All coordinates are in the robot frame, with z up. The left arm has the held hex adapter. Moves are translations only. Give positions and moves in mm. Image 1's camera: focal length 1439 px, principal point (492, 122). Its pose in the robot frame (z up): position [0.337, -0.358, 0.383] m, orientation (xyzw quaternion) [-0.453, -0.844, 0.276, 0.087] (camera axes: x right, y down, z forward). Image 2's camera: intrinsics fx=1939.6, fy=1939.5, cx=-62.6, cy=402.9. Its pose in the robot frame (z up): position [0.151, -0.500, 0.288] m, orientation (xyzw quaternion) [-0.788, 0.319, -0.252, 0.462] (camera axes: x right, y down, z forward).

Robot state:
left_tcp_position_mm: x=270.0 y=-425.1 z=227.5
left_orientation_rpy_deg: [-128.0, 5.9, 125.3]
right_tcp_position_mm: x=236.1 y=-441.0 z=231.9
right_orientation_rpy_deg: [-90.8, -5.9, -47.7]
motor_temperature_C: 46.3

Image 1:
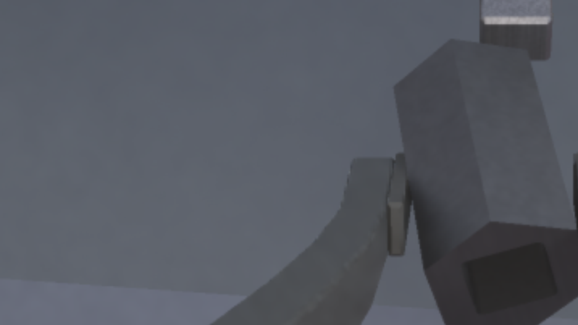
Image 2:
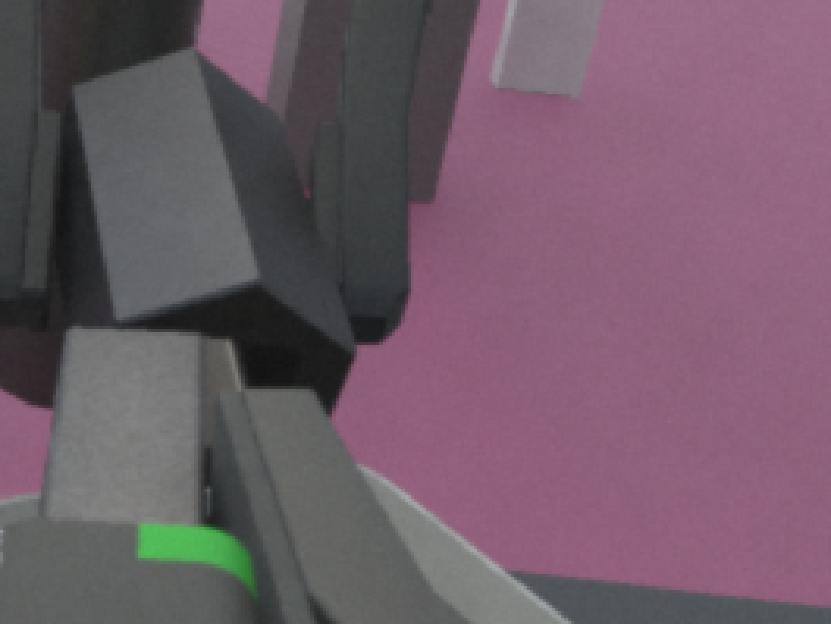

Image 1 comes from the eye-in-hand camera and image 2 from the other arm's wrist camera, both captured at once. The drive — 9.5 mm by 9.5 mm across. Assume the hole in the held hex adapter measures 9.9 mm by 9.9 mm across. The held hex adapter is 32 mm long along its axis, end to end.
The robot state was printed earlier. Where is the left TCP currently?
x=270.0 y=-425.1 z=227.5

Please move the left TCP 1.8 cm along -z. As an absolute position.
x=270.0 y=-425.1 z=209.5

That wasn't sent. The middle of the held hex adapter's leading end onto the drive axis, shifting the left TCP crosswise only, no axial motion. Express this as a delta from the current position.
x=-3.7 y=5.3 z=2.3
